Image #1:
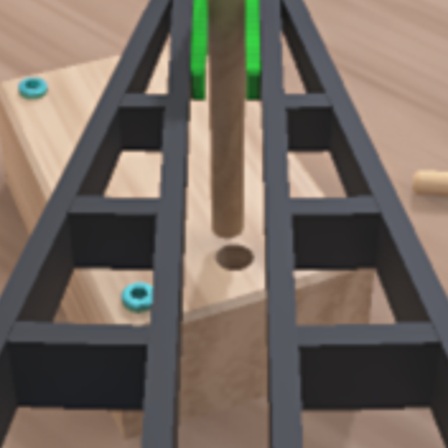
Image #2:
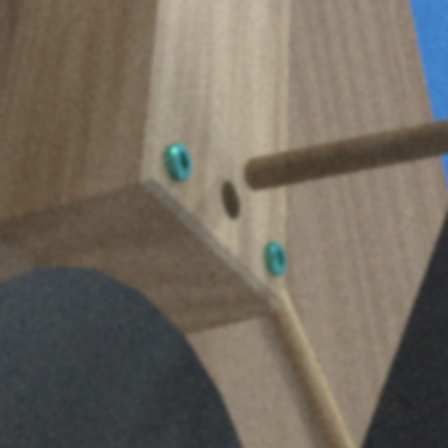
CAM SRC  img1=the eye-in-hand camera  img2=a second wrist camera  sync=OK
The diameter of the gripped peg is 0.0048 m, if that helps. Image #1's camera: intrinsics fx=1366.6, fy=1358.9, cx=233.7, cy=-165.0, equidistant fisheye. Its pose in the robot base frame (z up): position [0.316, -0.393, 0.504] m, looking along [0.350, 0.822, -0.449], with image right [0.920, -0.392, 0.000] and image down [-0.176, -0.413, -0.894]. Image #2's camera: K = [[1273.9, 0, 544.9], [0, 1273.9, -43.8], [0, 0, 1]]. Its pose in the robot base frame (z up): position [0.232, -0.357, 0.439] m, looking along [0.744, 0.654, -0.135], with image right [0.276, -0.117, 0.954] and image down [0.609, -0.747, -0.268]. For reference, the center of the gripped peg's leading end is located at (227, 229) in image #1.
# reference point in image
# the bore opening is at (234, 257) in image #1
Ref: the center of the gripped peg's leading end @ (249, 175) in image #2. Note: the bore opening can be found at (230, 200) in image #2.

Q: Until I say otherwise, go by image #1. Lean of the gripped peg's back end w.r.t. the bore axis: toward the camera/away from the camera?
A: Toward

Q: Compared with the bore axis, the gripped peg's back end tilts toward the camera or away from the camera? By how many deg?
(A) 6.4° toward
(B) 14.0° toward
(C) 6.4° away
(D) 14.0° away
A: A

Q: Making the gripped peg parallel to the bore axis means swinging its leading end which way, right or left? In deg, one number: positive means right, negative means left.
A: 0.0

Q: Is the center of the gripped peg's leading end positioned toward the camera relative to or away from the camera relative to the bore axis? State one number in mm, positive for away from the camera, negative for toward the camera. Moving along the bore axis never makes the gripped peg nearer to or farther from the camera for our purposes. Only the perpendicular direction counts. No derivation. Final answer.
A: 3.3

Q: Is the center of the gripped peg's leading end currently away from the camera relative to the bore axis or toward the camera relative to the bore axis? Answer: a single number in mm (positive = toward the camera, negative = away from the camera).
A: -3.3

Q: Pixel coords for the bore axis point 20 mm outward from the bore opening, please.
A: (234, 153)

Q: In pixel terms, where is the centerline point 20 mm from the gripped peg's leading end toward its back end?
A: (227, 134)

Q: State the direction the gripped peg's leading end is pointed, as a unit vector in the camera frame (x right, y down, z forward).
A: [0.00, 0.84, 0.55]

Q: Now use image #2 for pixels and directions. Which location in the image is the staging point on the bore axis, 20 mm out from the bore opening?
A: (365, 164)

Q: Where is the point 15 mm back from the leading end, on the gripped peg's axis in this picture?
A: (347, 156)

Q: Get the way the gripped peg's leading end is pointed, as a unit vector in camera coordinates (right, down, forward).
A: [-0.95, 0.22, 0.23]

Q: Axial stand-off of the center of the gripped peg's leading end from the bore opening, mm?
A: 2.5 mm

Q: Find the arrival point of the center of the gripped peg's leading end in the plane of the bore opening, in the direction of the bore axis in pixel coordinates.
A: (233, 180)

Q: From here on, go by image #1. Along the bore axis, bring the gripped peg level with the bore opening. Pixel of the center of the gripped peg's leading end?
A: (227, 241)

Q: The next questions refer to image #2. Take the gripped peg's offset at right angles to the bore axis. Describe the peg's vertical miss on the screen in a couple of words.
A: Too far up
